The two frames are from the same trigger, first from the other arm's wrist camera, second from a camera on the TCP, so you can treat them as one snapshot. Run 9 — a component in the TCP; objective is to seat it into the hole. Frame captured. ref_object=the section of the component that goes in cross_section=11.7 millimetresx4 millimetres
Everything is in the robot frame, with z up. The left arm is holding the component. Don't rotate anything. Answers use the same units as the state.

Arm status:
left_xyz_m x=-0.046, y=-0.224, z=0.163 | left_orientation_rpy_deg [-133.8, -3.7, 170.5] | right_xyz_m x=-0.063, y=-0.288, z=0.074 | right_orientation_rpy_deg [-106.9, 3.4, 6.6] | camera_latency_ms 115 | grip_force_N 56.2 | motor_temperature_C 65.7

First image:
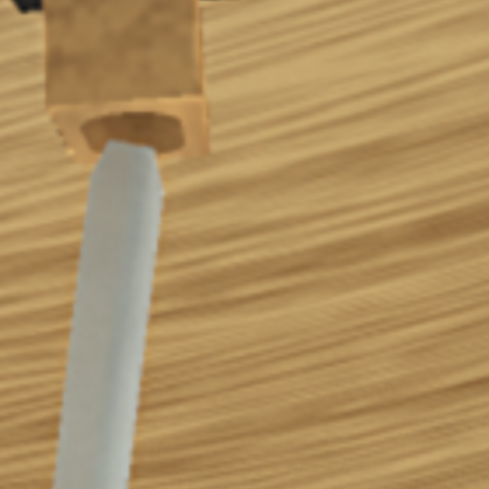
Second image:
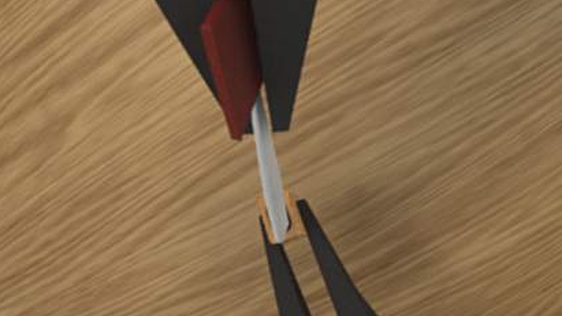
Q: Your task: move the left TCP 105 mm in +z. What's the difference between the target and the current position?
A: x=0.000, y=0.000, z=0.105
